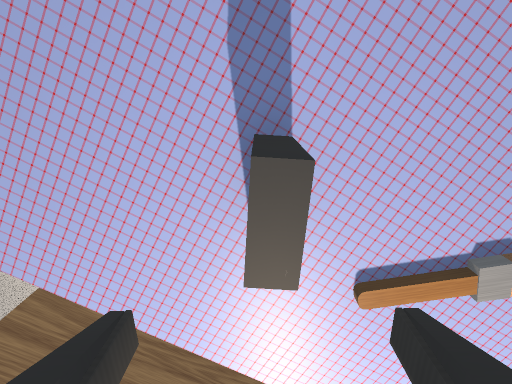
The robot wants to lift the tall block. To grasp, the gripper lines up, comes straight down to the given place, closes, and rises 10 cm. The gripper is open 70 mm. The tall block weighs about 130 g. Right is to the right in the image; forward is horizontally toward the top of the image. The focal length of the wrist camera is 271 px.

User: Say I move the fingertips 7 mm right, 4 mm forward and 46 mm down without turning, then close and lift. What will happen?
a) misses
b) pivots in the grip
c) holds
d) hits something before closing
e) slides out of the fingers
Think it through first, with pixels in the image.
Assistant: Open fingertips: [196, 237] and [359, 234]
Their height above the table: 91 mm
Way in: clear.
Between the pads: nothing. They close 8 mm short of it.
Answer: a
